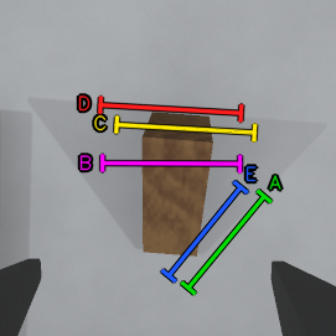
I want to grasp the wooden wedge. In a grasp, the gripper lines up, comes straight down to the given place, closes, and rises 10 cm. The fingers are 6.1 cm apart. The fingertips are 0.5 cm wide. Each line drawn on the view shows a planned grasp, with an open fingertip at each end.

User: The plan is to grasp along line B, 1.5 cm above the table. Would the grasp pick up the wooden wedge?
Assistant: Yes
